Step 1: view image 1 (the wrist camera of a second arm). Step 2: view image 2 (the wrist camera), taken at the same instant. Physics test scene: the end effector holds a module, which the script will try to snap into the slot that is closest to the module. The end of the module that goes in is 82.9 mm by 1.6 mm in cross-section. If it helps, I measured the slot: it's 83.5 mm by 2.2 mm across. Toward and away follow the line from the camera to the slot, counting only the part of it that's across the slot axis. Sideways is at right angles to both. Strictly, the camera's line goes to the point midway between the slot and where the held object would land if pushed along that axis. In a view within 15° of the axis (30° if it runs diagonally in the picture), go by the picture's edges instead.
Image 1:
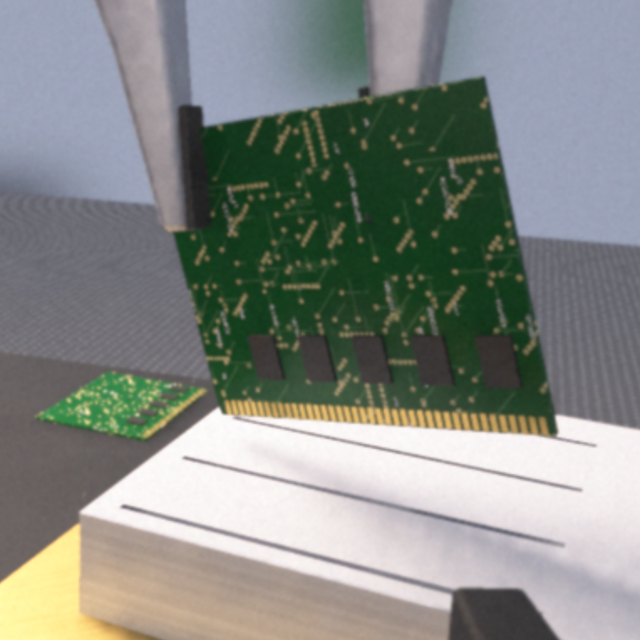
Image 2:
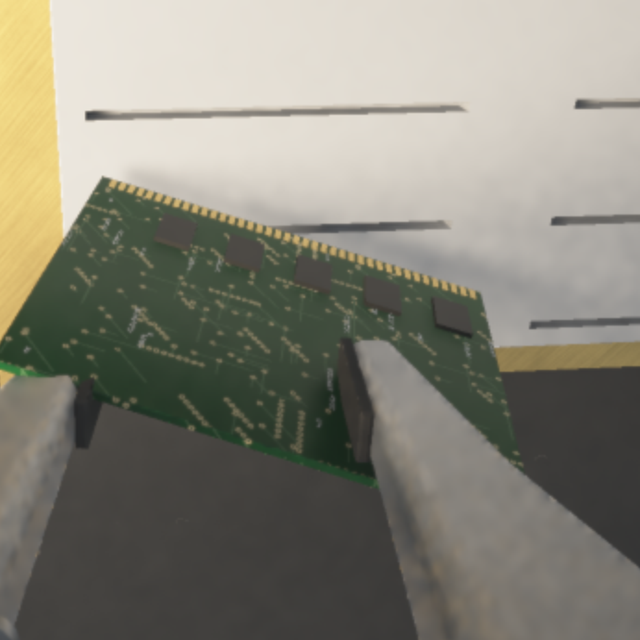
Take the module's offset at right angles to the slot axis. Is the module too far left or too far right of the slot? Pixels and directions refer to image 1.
right
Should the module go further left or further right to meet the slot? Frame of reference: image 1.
left
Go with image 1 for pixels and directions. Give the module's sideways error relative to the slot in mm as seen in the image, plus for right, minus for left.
+1 mm
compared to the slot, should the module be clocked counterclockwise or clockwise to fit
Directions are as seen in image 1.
counterclockwise
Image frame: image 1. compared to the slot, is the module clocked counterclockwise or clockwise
clockwise
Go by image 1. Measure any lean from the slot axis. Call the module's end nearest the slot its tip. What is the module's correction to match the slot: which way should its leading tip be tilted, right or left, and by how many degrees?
Left, 15.9 degrees
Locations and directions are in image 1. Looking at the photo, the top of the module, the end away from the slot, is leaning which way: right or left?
left
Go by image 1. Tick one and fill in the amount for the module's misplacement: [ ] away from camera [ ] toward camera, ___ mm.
Away from camera, 4 mm
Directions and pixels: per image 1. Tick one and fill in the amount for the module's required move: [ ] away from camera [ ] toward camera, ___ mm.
Toward camera, 4 mm
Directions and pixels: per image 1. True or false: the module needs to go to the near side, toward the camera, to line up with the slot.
True
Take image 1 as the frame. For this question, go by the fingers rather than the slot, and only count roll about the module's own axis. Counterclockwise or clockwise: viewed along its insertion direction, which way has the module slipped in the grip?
It has slipped clockwise in the grip.
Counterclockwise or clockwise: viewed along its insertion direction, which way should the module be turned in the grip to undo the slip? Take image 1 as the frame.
It should be turned counterclockwise in the grip.
